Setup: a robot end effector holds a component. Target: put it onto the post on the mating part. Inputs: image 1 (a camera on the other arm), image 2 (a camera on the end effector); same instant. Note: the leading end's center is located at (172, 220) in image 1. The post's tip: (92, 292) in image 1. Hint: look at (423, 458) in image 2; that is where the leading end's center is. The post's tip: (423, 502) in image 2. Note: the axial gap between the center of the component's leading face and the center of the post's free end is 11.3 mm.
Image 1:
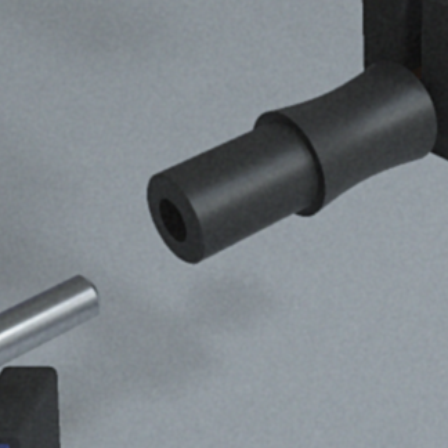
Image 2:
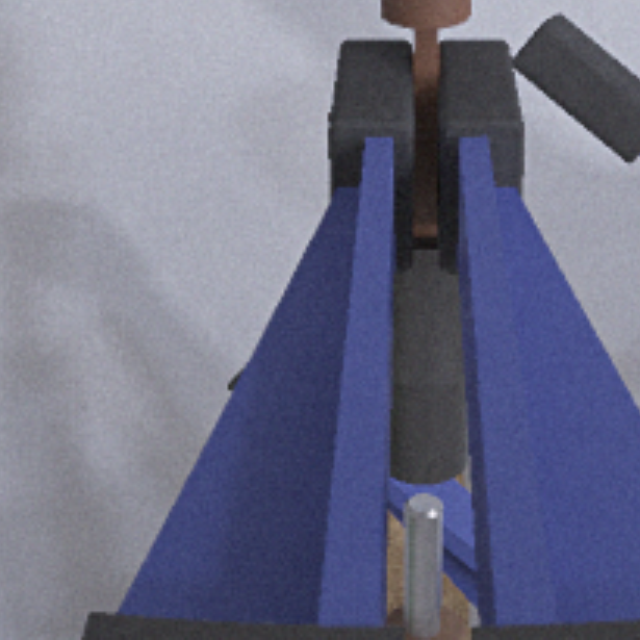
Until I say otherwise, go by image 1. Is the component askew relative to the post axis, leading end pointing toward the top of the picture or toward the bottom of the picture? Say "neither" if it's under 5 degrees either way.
neither
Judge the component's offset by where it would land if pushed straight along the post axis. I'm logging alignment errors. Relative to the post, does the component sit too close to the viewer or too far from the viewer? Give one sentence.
It sits too close to the viewer.
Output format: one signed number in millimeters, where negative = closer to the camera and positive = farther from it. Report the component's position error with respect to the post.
-2
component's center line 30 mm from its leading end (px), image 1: (367, 125)
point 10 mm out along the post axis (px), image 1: (168, 254)
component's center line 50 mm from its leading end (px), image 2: (425, 100)
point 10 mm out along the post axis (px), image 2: (423, 446)
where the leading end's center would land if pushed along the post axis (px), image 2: (422, 523)
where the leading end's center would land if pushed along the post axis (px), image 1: (85, 262)
